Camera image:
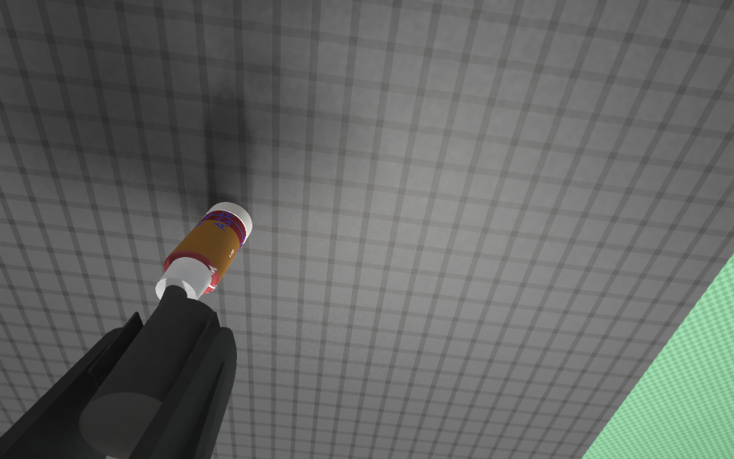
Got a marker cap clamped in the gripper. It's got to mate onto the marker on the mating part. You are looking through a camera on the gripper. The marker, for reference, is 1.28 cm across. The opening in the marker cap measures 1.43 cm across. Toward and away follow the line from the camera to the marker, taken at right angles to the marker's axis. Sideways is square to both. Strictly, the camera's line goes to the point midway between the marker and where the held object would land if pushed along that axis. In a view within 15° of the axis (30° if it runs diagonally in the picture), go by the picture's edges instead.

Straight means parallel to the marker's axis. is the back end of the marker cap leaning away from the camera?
no

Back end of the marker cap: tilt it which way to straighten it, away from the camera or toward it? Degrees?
Away from the camera, 11°

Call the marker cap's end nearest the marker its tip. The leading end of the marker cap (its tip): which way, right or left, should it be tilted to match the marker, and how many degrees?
Right, 2°
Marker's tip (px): (165, 308)
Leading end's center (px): (186, 324)
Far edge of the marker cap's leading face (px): (170, 347)
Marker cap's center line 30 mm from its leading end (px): (131, 425)
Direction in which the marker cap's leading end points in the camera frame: [-0.13, -0.37, 0.92]

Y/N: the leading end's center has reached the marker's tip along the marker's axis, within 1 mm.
No
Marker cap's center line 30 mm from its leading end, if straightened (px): (112, 440)
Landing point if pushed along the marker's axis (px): (196, 309)
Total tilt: 11°
